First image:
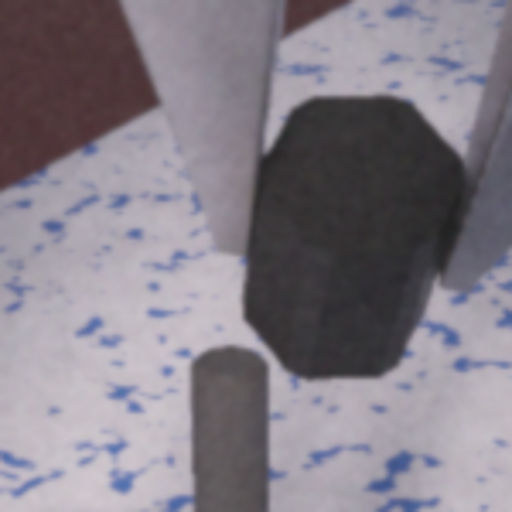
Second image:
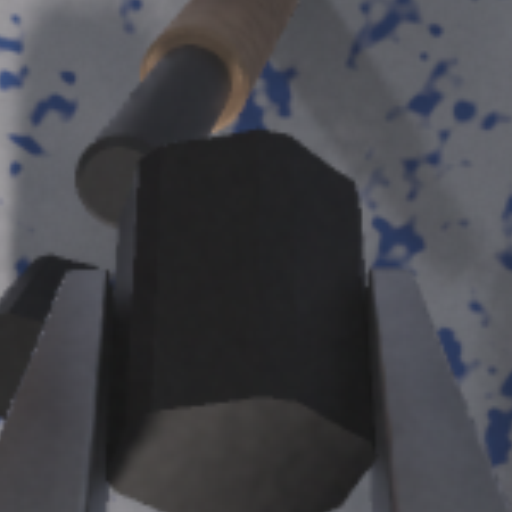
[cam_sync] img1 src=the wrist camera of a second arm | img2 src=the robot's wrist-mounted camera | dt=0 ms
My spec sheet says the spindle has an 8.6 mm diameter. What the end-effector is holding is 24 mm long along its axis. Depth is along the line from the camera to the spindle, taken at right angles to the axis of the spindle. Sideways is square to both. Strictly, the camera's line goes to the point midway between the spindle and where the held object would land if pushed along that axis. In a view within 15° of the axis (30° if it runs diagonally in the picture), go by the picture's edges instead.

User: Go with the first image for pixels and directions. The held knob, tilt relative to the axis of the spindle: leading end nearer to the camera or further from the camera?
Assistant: Further
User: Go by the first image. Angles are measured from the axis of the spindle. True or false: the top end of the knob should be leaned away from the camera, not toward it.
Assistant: True
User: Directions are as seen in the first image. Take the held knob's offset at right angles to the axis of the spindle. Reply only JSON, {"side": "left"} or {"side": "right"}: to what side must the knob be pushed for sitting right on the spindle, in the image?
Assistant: {"side": "left"}
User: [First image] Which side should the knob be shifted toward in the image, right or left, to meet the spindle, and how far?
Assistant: Left, 11.0 mm
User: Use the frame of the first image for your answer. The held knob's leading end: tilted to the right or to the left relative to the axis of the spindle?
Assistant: Left
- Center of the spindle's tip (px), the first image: (229, 360)
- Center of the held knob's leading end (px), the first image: (333, 307)
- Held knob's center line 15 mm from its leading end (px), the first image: (351, 224)
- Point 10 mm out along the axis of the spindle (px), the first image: (227, 274)
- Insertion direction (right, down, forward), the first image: [0.03, 0.86, 0.50]
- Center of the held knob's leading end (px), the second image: (238, 207)
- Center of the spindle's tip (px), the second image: (121, 186)
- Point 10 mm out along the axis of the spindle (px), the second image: (93, 227)
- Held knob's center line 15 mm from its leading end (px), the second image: (239, 365)
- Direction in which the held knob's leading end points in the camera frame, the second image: [-0.02, -0.83, 0.56]
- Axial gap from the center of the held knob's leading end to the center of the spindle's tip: 6.2 mm
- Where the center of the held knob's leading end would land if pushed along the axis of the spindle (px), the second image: (249, 182)
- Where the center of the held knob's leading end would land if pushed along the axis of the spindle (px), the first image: (332, 359)
